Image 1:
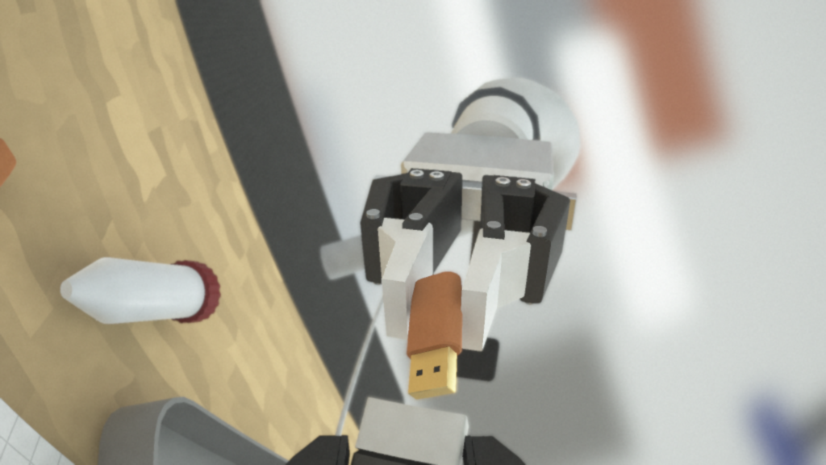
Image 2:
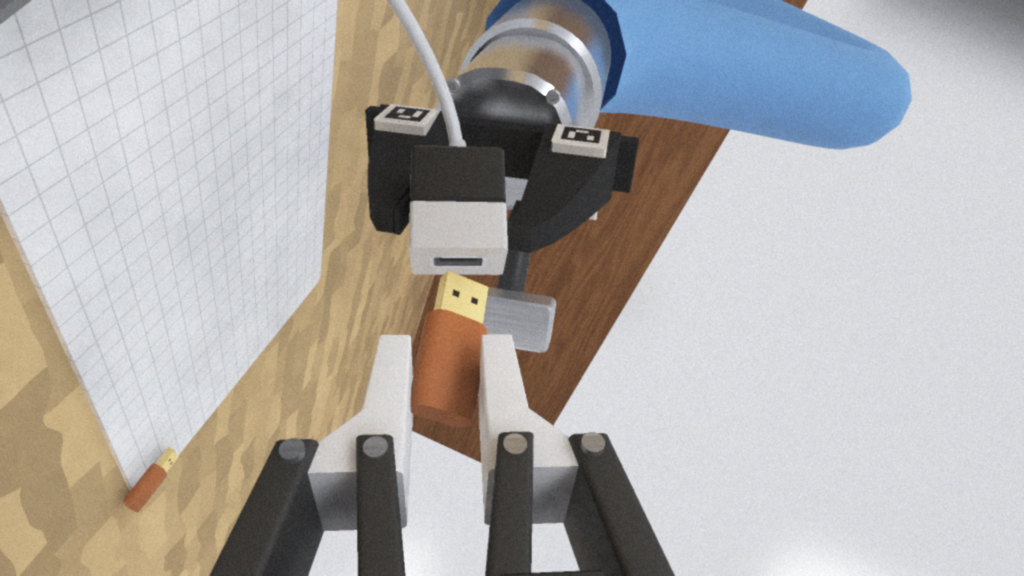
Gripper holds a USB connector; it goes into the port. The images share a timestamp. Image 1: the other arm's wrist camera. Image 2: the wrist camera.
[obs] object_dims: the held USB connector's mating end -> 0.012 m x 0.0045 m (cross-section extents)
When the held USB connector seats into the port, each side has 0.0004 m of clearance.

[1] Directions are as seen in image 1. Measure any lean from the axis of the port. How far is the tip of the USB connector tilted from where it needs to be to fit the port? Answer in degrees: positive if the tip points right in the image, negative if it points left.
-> +8°

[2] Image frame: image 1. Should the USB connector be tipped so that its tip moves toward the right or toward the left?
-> Its tip should move toward the left.

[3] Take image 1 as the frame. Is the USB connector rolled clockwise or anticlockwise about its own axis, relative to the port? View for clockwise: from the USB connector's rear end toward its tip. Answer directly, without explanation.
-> clockwise

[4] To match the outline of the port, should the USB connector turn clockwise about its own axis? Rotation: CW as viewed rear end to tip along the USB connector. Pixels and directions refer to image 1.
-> no

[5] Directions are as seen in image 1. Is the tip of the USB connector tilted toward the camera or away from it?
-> toward

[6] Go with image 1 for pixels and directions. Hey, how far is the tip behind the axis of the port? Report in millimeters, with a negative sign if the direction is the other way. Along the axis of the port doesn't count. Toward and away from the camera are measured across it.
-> 0

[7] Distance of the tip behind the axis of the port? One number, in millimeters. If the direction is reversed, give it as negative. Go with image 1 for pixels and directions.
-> 0

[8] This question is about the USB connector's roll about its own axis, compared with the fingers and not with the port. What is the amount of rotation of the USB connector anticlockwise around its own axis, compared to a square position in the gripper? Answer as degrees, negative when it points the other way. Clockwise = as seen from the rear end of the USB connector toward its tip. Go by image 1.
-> -26

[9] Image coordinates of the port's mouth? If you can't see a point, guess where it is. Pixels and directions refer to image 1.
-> (420, 413)

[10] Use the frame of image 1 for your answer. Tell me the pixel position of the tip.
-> (431, 393)

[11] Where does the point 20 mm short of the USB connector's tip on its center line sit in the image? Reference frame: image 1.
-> (435, 329)

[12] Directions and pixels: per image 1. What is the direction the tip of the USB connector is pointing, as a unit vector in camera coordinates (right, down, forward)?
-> [-0.07, 0.73, -0.68]

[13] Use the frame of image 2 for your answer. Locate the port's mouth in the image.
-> (458, 261)

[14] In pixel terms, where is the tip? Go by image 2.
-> (464, 281)

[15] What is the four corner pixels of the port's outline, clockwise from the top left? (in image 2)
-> (433, 257), (482, 257), (481, 265), (433, 265)

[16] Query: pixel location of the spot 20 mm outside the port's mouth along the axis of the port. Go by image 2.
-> (458, 334)

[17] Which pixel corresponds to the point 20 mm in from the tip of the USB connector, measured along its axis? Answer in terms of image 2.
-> (452, 351)

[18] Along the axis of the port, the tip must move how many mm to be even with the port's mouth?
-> 6 mm

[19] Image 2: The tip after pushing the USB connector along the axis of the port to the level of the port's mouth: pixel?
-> (464, 261)

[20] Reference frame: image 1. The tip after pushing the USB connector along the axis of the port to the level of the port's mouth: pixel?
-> (426, 414)

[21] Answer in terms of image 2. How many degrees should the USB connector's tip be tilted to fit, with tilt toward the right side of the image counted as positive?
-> -9°

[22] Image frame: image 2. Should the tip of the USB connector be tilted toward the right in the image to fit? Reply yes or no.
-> no
